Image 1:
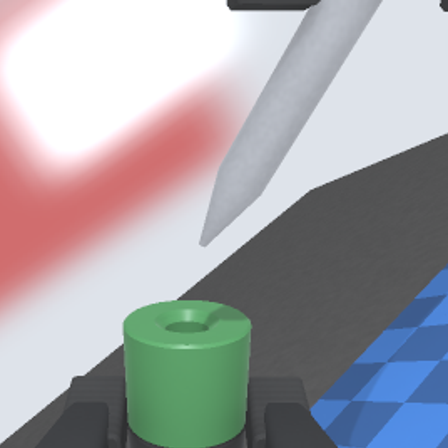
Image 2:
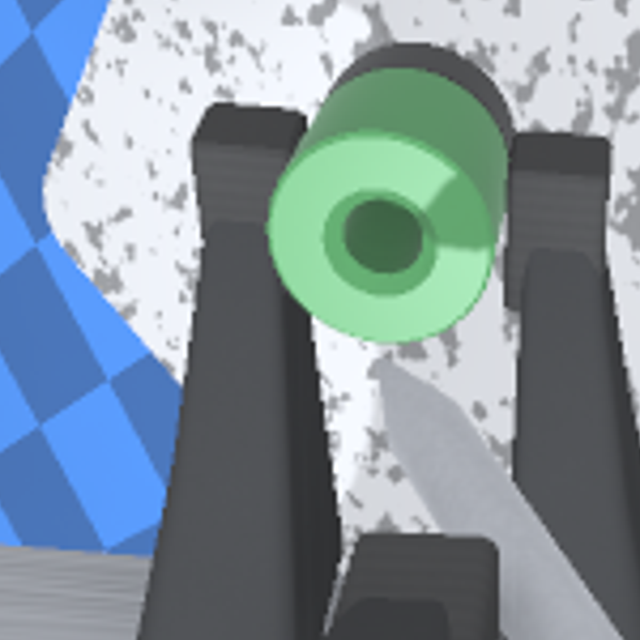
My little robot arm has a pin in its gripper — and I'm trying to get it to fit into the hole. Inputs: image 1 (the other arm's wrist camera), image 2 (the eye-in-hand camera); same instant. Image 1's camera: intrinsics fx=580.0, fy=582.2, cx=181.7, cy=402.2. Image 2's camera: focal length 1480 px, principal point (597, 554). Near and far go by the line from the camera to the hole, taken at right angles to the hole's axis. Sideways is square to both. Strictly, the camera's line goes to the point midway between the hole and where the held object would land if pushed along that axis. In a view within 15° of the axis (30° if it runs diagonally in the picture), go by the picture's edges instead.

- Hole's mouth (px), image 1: (186, 320)
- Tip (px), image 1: (202, 245)
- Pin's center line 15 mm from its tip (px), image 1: (269, 132)
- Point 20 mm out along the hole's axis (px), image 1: (187, 169)
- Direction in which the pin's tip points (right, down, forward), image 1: [-0.49, 0.71, 0.51]
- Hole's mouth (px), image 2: (380, 244)
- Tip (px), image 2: (381, 362)
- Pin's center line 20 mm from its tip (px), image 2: (488, 524)
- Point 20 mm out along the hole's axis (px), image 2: (335, 362)
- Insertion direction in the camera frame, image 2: [0.04, -0.58, 0.81]
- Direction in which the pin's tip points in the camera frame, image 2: [-0.45, -0.63, 0.64]
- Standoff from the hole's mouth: 0.0117 m
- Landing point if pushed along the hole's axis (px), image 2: (403, 294)
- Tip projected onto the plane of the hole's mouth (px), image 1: (200, 331)

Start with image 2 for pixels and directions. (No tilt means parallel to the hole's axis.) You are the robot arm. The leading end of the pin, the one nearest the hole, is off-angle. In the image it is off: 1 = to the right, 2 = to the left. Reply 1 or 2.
2

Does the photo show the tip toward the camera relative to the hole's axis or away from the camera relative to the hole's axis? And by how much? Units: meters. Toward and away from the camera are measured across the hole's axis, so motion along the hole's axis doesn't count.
0.0035 m away

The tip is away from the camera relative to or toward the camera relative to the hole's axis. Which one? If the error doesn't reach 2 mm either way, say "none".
Away

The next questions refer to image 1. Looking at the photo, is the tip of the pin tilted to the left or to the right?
To the left.
